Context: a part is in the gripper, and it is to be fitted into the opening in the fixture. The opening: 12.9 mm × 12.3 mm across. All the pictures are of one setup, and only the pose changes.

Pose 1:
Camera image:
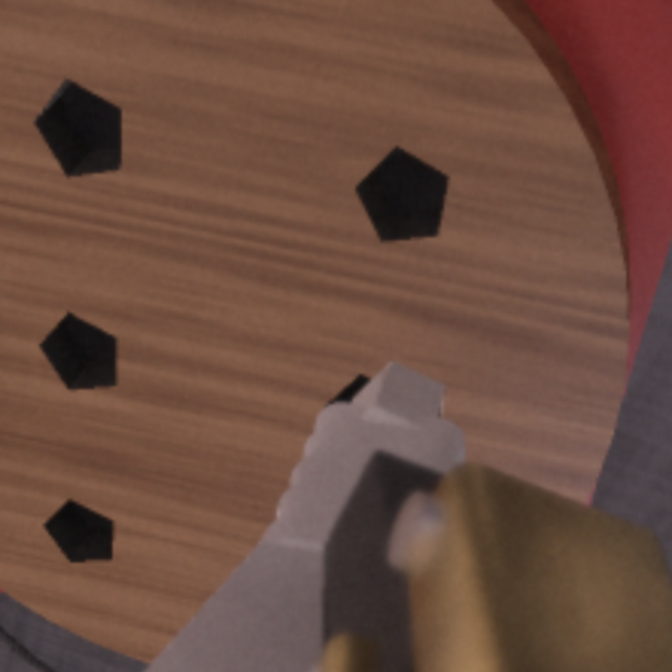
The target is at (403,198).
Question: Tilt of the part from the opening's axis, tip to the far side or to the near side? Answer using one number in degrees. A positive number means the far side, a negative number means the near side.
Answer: 5

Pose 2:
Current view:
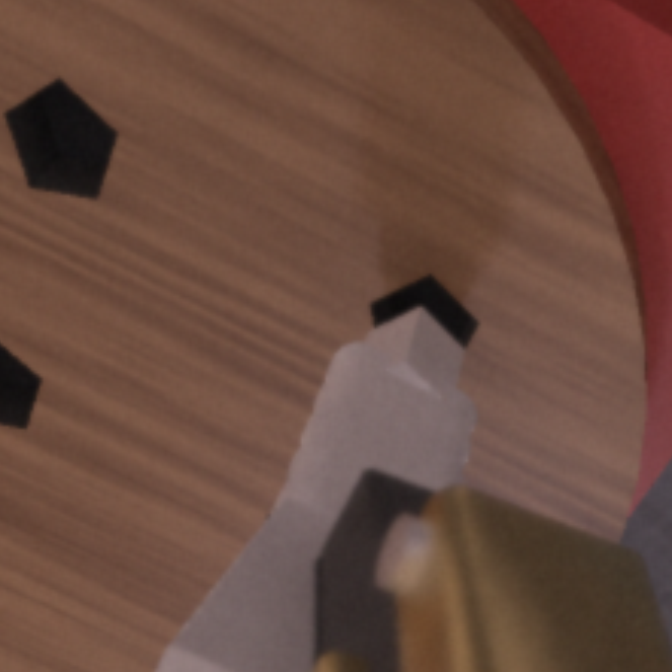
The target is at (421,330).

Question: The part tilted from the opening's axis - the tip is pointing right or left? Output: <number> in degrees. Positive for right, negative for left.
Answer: 0

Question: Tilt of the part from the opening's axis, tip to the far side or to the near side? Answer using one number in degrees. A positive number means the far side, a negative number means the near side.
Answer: 0

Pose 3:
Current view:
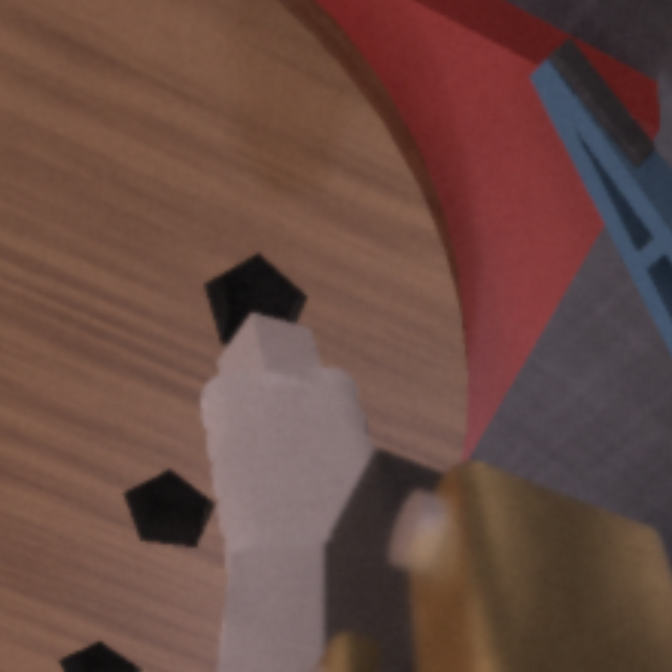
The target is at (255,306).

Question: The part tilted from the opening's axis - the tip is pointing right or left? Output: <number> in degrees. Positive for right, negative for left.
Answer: -11

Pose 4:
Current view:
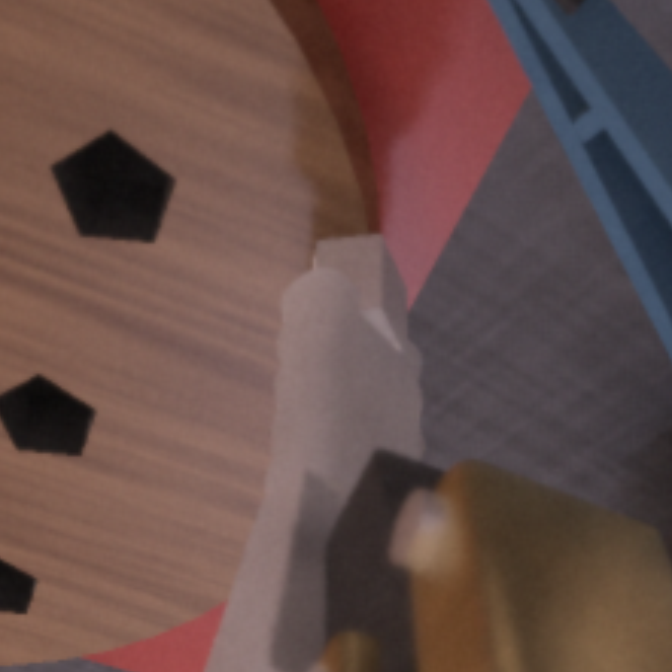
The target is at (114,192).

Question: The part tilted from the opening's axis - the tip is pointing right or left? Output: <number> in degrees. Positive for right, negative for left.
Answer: 0

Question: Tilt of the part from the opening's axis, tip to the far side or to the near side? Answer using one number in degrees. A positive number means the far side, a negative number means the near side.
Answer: 3

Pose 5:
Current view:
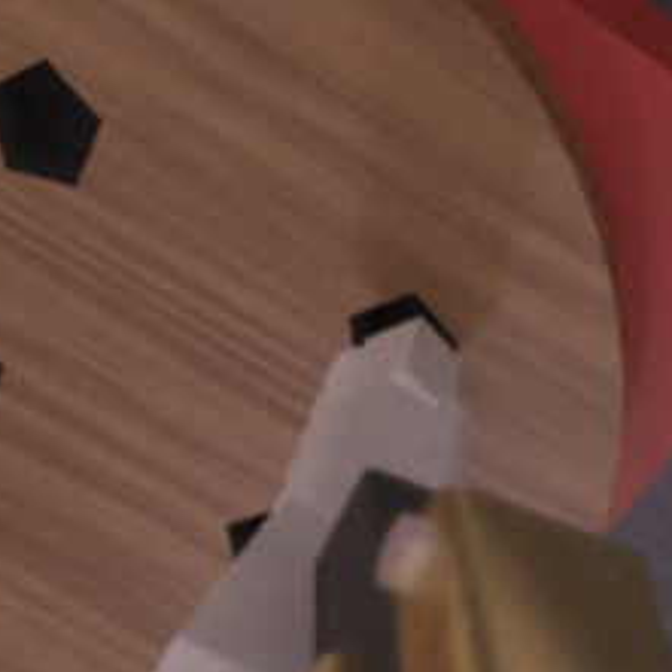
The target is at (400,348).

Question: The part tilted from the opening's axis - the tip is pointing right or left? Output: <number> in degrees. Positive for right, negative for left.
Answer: 0

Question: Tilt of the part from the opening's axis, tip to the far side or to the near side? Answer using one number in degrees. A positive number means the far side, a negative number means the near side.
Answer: 0

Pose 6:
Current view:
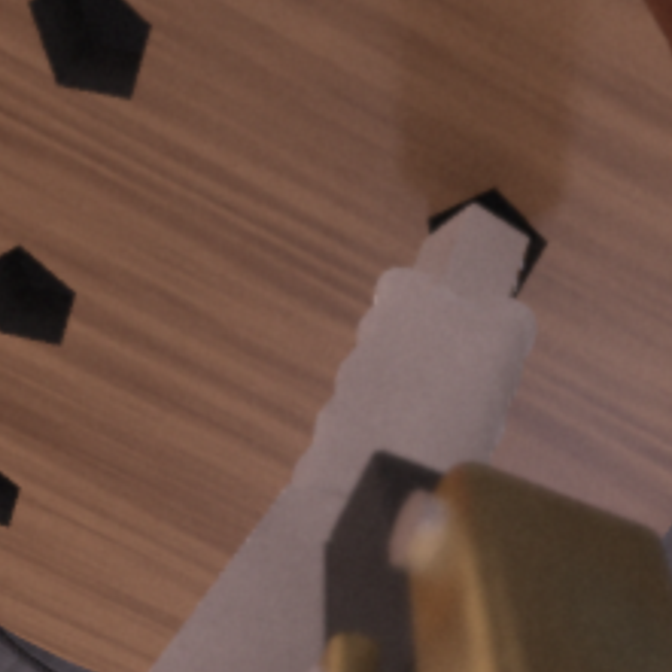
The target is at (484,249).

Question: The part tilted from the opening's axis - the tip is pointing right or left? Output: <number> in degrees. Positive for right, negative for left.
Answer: 2

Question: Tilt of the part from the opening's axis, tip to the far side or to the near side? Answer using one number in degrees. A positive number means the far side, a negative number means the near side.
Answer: -7

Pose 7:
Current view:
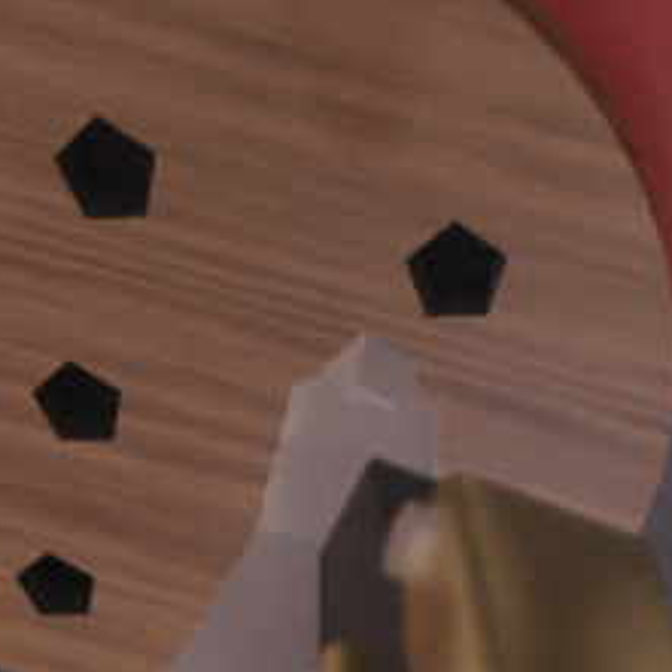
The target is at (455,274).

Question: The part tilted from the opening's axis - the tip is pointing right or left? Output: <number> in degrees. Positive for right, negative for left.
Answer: 0

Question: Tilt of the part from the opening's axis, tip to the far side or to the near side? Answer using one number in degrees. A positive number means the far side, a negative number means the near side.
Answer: 3

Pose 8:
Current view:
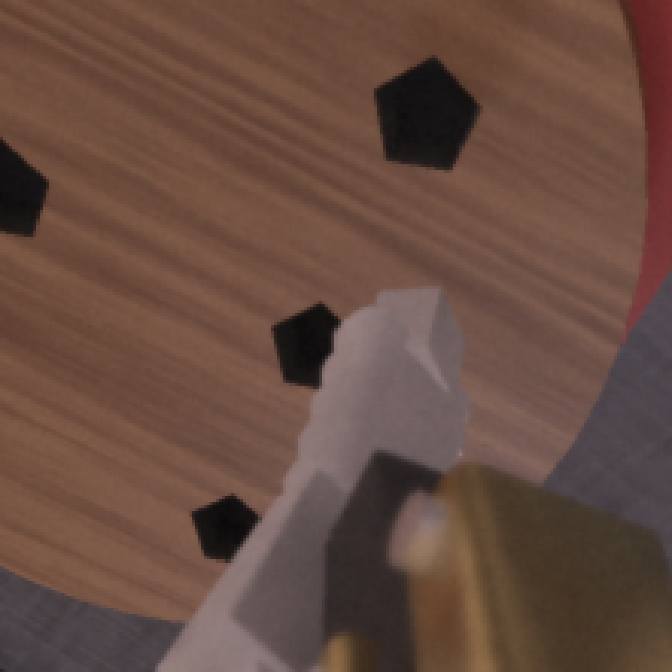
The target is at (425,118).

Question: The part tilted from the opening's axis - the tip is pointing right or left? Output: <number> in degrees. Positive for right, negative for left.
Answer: -1

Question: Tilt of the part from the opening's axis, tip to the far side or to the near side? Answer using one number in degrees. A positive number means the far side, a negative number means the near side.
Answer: -2
